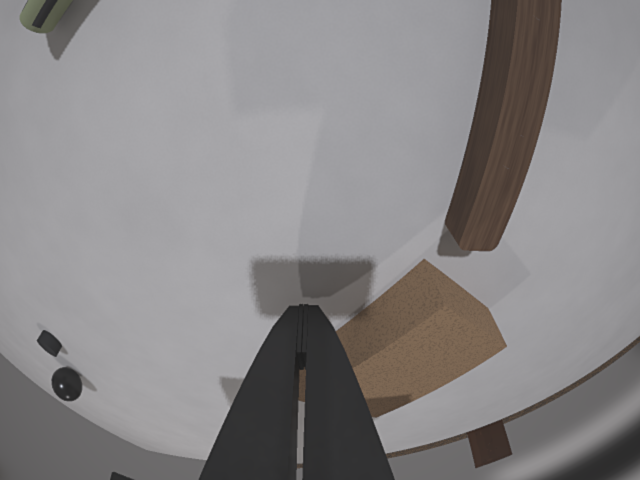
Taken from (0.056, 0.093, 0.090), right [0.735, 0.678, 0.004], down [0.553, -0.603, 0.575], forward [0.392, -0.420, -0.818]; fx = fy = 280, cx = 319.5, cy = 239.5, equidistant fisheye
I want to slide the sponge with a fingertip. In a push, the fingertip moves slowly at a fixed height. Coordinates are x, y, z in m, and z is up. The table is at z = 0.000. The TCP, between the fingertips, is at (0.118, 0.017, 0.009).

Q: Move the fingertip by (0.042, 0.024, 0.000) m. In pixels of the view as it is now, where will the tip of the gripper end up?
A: (402, 324)

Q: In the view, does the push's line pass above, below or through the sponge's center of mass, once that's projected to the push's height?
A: Above it

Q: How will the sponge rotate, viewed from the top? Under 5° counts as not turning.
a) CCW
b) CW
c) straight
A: b

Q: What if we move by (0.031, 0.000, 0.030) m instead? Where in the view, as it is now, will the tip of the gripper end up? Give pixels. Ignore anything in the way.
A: (357, 393)
